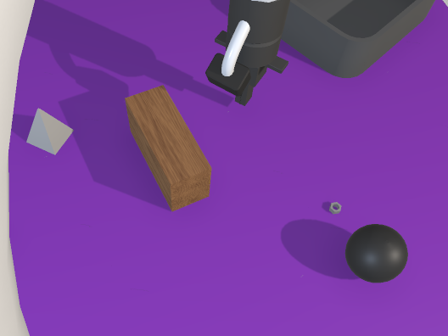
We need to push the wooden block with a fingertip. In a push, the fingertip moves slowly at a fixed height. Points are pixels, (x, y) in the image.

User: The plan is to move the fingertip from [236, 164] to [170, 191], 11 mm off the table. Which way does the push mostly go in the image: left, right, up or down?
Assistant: left

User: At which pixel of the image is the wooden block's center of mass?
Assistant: [167, 148]

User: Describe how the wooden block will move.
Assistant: It slides, and turns clockwise by about 45° (seen from above).
